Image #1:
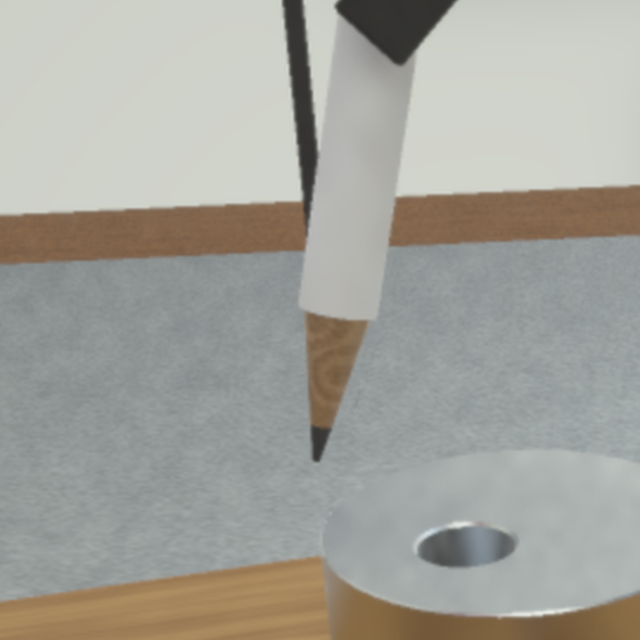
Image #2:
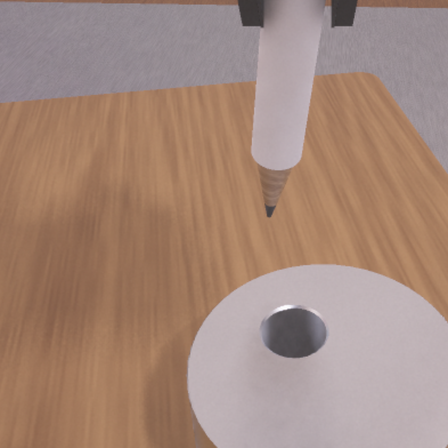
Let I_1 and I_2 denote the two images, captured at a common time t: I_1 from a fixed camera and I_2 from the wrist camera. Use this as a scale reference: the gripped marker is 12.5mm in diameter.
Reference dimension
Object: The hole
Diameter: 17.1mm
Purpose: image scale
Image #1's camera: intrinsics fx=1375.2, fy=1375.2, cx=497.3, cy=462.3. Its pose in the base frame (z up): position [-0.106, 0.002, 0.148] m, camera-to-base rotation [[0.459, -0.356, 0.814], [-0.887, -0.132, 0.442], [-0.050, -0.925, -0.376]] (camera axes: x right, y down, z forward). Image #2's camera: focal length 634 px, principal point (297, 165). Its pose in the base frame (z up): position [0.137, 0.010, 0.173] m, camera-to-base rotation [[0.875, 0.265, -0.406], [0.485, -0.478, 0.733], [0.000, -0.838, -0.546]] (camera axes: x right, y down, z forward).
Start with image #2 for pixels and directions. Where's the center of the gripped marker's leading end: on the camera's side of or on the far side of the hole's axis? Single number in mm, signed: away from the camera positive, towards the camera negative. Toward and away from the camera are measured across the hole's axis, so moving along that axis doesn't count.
24
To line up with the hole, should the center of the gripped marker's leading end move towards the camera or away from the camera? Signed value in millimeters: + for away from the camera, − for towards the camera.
-24
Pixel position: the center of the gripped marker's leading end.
(269, 215)
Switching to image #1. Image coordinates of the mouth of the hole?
(466, 543)
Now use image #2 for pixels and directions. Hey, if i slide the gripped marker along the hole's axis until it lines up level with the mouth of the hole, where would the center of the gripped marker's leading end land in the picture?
(270, 269)
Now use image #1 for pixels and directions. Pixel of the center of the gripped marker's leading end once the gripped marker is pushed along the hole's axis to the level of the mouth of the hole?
(327, 569)
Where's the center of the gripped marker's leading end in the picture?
(316, 461)
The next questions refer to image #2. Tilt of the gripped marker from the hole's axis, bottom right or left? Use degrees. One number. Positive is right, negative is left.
-5.6
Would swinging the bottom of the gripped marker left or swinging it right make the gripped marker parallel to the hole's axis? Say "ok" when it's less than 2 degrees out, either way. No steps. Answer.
Right
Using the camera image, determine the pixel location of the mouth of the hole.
(294, 330)
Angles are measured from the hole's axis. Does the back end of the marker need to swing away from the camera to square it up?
Yes
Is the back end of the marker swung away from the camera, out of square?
No
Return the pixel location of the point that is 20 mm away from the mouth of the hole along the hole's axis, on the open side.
(293, 273)
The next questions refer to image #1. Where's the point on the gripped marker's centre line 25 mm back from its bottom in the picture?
(337, 310)
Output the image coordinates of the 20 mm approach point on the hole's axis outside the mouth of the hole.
(459, 435)
